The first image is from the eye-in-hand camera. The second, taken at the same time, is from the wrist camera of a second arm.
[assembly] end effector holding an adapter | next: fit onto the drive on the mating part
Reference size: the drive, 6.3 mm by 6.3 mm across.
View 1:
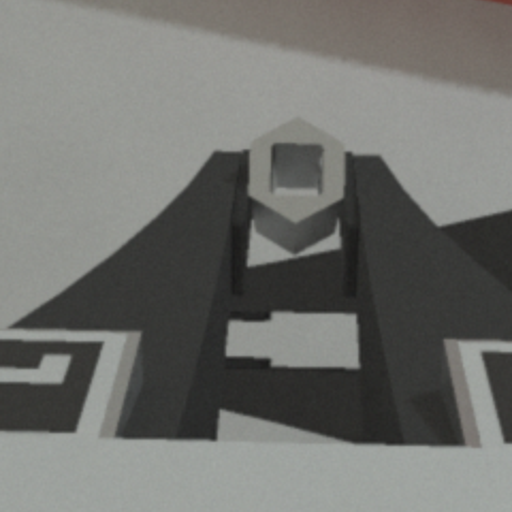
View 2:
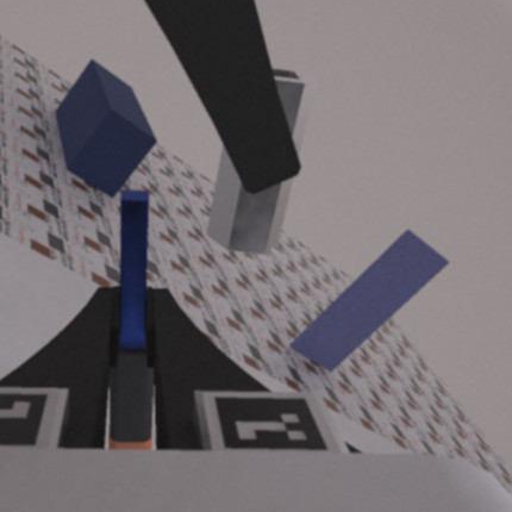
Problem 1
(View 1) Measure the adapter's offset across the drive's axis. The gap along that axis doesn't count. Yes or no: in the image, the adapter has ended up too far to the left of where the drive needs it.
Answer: No
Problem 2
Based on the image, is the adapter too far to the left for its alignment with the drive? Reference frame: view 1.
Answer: No
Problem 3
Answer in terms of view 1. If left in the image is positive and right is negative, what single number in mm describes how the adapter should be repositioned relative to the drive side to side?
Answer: +25.1 mm
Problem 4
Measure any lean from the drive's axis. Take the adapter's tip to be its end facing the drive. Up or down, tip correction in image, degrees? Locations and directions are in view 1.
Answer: Up 6°
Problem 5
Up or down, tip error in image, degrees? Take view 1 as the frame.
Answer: Down 6°
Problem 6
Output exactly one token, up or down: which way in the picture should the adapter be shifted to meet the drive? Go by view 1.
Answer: down
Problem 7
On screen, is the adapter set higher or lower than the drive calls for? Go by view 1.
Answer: higher
